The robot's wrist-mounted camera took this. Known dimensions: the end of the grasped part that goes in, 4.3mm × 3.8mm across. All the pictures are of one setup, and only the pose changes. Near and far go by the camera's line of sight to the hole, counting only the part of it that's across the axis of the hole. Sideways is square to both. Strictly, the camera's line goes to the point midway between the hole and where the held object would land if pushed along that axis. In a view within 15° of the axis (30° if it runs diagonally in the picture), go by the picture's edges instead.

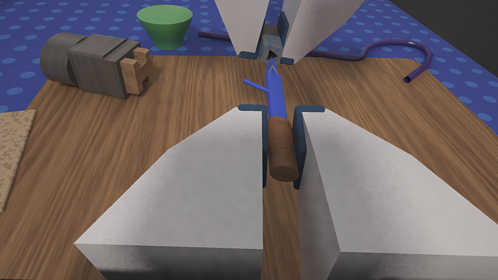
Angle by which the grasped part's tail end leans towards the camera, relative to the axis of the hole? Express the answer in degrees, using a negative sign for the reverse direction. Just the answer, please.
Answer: -1
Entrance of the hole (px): (271, 55)
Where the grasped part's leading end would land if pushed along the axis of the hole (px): (268, 47)

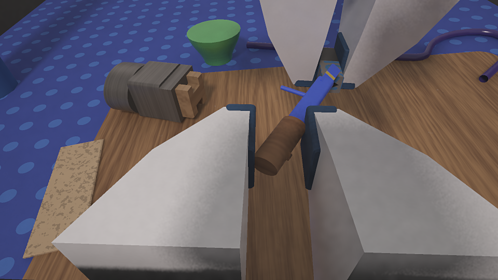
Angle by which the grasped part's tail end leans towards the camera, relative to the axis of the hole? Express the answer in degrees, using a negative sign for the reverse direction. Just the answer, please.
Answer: 13
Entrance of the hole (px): (331, 84)
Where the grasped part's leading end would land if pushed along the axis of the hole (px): (335, 66)

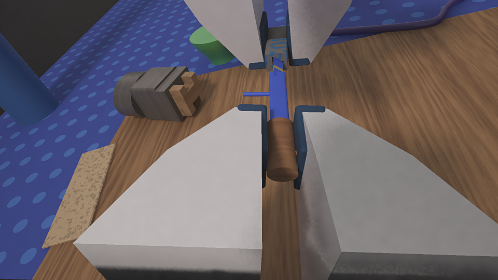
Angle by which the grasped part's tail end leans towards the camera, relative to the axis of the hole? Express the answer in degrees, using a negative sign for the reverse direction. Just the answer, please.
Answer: 1
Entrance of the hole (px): (276, 62)
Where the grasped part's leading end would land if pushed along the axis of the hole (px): (276, 59)

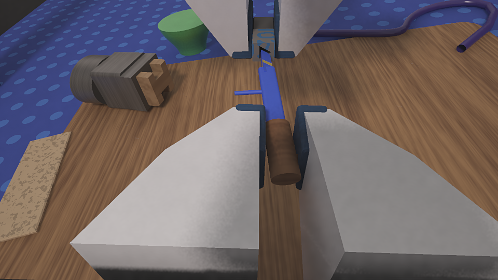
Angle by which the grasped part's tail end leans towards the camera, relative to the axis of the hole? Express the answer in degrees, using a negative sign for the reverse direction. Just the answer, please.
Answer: -6
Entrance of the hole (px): (263, 52)
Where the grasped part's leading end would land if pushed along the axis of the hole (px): (263, 52)

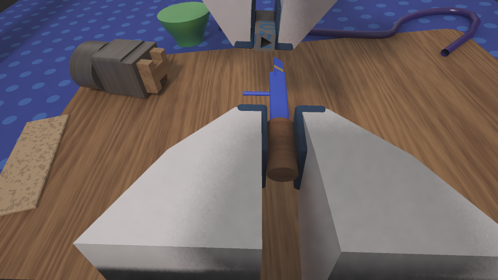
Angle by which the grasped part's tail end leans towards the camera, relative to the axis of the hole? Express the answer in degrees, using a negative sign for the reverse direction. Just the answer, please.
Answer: 0
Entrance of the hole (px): (264, 42)
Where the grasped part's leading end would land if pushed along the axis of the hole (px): (275, 46)
